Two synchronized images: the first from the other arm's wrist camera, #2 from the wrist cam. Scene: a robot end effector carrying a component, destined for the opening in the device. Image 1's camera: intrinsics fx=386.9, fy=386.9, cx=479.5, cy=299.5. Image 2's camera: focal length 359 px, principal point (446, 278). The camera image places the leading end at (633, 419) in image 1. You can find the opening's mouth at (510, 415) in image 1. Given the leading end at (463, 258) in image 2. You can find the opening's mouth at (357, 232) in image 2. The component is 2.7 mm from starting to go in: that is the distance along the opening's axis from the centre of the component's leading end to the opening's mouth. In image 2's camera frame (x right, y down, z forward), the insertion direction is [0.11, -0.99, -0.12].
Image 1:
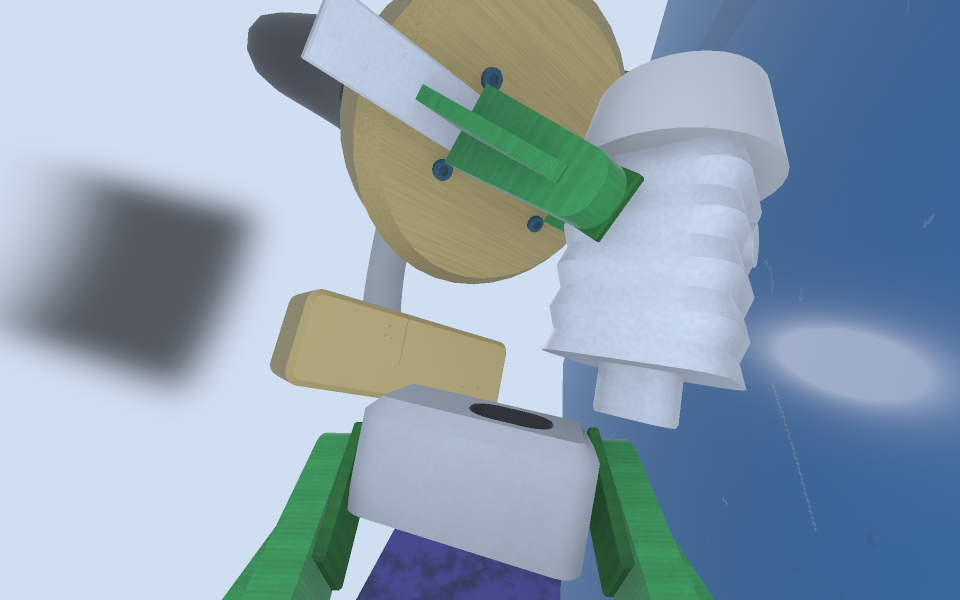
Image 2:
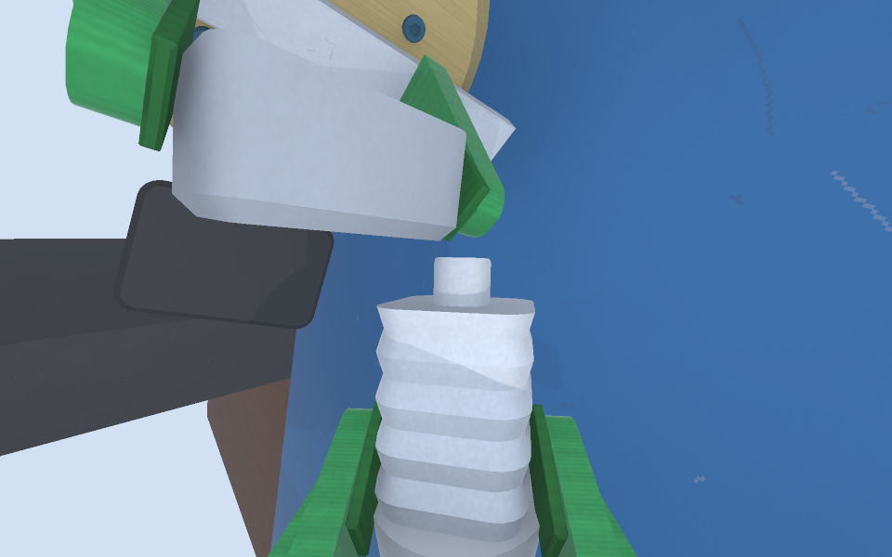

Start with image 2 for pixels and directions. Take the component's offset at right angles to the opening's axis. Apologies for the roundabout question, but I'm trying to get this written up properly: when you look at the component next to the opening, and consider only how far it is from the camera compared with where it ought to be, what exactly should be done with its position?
Move it closer to the camera
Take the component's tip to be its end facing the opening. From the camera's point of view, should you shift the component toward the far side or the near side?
The near side
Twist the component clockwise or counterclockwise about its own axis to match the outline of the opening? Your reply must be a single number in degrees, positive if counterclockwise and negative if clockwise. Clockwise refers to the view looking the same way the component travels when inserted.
30
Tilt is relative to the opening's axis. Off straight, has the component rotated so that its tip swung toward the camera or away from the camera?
Away from the camera
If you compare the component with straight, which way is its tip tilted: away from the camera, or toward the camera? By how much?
Away from the camera, 5 degrees
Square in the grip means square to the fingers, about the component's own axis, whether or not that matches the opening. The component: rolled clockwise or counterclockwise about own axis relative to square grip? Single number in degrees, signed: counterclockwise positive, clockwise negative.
10
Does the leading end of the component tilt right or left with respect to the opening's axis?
Left
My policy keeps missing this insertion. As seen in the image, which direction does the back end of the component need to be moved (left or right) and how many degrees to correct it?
Left, 5 degrees
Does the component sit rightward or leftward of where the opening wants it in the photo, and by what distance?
Rightward, 16.9 mm
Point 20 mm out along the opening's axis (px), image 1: (534, 286)
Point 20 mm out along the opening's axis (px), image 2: (347, 365)
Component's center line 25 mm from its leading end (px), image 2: (460, 400)
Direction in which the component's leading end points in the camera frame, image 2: [0.02, -1.00, -0.03]
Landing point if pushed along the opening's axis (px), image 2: (465, 243)
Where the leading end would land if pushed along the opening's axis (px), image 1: (630, 436)
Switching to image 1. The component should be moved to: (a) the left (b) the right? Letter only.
a
